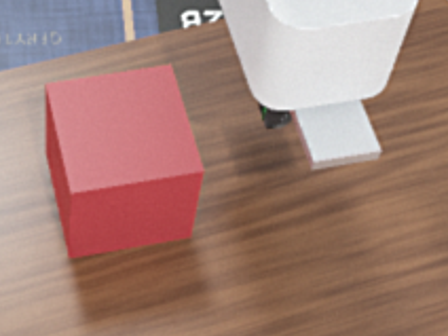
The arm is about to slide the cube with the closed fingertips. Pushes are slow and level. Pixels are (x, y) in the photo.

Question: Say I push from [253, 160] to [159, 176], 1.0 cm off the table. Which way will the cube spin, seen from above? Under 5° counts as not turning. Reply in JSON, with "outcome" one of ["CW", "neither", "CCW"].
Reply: {"outcome": "neither"}
